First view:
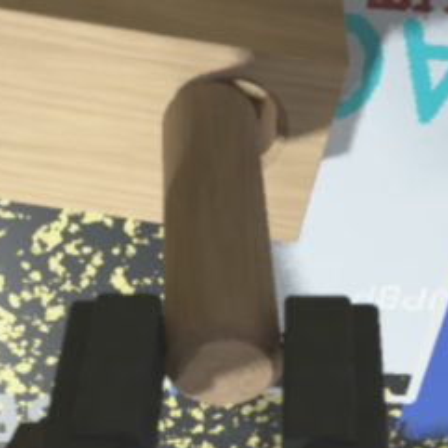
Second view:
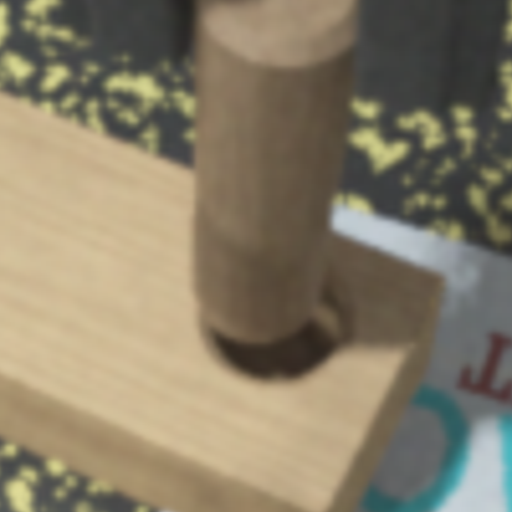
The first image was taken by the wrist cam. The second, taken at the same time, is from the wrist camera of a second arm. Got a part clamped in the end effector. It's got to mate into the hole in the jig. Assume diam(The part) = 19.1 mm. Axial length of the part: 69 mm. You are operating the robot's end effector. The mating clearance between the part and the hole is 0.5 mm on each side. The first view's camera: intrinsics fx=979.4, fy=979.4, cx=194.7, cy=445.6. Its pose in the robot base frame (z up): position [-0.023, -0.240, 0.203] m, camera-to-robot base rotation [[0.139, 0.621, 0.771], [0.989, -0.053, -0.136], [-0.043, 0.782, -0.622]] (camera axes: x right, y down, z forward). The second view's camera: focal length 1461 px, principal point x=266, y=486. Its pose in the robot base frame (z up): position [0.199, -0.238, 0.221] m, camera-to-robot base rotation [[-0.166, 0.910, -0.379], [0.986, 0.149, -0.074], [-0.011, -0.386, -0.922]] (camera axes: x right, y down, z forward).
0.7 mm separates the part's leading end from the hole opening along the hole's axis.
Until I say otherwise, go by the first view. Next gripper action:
Swing the part's back end 4° left, pivoting on its tip. Shift the part 4 mm right and 3 mm farther from the camera. Then push it straight in.
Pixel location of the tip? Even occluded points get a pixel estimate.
x=209, y=120
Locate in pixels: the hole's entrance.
x=229, y=130
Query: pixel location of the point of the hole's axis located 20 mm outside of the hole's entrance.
x=227, y=191
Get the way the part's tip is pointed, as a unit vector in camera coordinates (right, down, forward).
[-0.03, -0.79, 0.62]
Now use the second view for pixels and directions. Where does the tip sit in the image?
x=255, y=292
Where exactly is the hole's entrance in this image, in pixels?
x=277, y=316
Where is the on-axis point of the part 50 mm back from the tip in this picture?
x=275, y=89
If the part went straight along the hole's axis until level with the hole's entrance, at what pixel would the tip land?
x=255, y=294
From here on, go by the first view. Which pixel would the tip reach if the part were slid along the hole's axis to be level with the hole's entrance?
x=209, y=118
